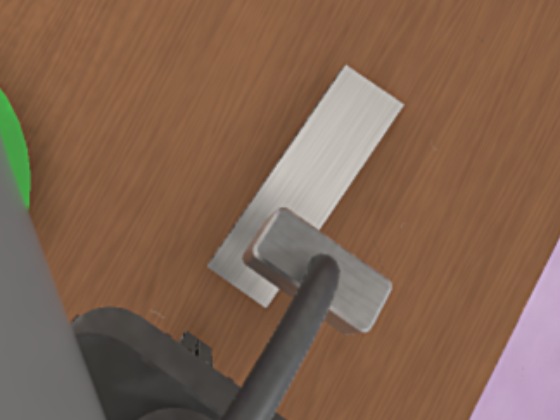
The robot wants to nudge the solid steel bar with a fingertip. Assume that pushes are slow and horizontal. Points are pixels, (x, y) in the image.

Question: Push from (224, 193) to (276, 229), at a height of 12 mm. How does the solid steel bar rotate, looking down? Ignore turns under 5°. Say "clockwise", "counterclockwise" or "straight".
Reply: counterclockwise
